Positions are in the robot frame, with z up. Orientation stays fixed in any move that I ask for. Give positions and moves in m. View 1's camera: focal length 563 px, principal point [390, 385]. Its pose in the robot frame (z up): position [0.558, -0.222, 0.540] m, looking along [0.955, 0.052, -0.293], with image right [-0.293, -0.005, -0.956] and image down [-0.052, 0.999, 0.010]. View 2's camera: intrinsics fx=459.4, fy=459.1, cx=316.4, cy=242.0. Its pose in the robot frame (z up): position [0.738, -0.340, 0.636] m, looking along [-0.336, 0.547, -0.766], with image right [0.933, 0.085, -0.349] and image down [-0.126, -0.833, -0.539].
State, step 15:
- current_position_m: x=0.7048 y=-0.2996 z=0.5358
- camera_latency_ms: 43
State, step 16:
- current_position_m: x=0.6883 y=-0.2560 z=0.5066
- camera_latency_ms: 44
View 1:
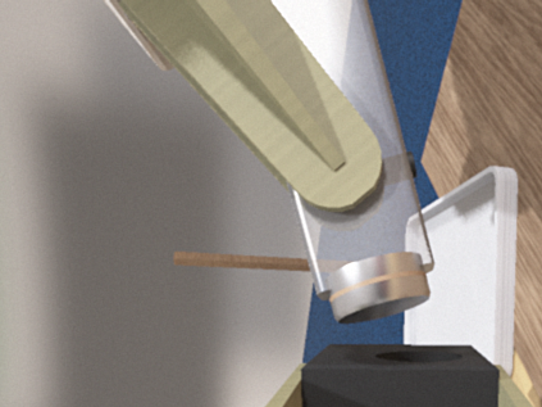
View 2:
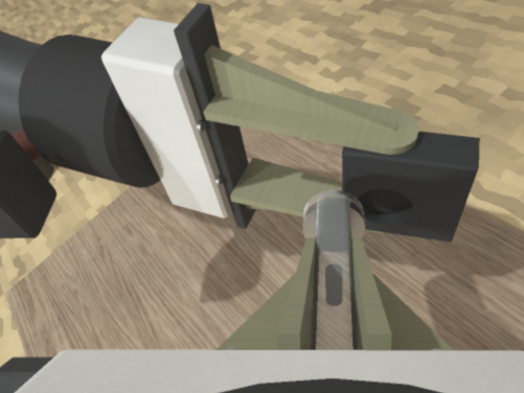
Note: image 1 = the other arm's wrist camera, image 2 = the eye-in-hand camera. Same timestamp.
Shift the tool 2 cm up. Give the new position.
x=0.6883 y=-0.2560 z=0.5266
